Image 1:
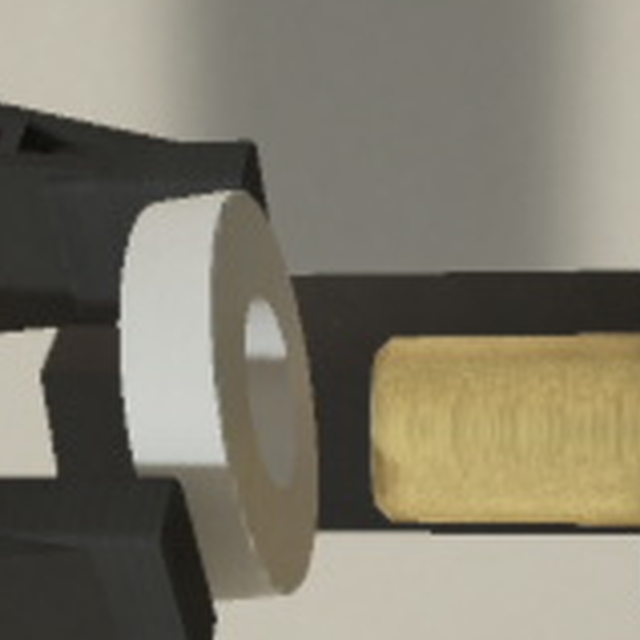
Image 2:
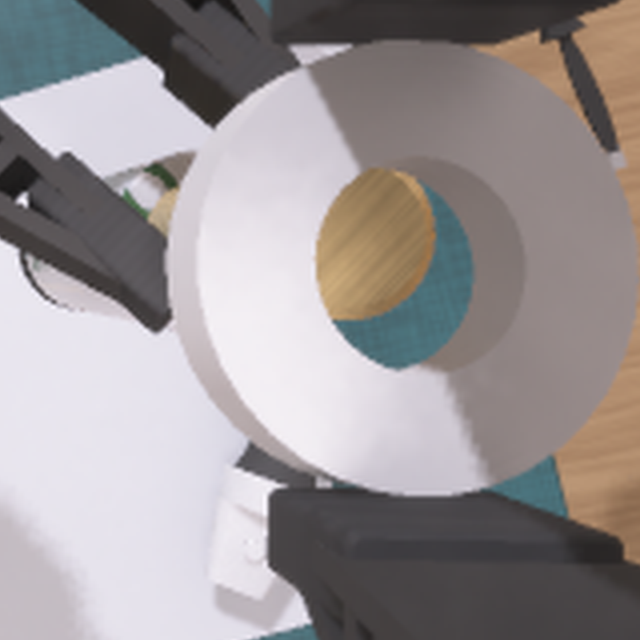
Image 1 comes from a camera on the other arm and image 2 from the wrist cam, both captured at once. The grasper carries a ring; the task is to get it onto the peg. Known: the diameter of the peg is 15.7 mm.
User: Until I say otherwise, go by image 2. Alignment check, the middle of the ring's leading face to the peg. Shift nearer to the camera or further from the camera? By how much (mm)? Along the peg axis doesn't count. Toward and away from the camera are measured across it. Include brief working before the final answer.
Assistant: Image 2: leading end at (375, 270), peg at (352, 233)
Image 1: leading end at (271, 392), peg at (378, 429)
Let g be the gap along the axis, d the offset away from image 2's camera, and s the offset downward in image 2
s ≈ 3.2 mm
In image 2 it looks 1.6 mm out along the axis: 0.32 g + 0.95 d - 0.03 s = 1.6
In image 1 it looks 9.4 mm out along the axis: 0.99 g - 0.08 d - 0.08 s = 9.4
Solving: g = 9.6 mm, d = -1.5 mm
Answer: 1.5 mm further
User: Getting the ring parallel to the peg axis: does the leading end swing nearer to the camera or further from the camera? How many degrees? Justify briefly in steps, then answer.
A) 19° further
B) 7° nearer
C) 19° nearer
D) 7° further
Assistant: If it were straight, the ring would be seen about 19° from end-on
It's seen about 26° from end-on
Its tail end leans 26 - 19 = 7° further from the camera, so its leading end points nearer to the camera
Answer: D
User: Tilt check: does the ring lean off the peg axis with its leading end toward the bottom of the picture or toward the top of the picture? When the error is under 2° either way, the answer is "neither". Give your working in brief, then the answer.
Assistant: Leading end at (375, 270)
10 mm back along its center line: (436, 263)
If it were straight, that would be at (421, 270)
The difference has a component of 6.9 px toward the top of the picture
At about 13.15 px/mm, that's 6.9 / 13.15 = 0.5 mm
Its tail end leans asin(0.5 / 10) = 3° that way, so its leading end points toward the bottom of the picture
Answer: Down
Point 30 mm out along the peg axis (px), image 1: (47, 429)
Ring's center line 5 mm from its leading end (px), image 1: (217, 399)
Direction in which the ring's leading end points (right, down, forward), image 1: [0.96, -0.12, -0.25]
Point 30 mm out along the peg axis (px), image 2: (498, 225)
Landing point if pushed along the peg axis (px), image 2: (337, 269)
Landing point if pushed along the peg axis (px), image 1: (380, 391)
